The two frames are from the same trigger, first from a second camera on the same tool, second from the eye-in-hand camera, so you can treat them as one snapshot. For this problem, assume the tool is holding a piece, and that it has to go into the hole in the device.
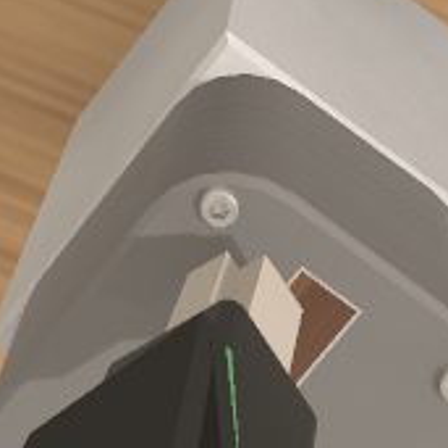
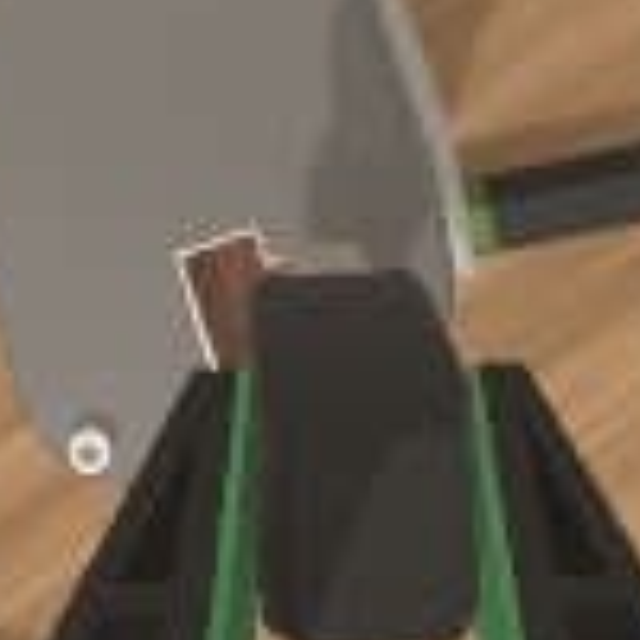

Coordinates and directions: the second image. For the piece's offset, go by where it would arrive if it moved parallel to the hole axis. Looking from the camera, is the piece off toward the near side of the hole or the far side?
Near side

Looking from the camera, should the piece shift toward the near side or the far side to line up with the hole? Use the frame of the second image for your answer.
Far side

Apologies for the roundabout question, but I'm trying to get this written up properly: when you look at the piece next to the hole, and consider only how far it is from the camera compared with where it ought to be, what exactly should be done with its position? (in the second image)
Move it farther from the camera

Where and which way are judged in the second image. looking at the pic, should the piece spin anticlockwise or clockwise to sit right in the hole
anticlockwise

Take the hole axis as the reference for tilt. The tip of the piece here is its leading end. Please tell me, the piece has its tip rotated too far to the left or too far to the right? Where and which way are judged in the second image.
Too far to the left.

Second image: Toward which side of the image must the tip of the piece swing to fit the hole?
Right

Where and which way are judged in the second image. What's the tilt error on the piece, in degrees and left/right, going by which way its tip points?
5.9° left

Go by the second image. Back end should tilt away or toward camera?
away

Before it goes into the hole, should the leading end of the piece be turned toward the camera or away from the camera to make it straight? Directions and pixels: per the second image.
toward

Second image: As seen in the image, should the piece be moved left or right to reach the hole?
Left
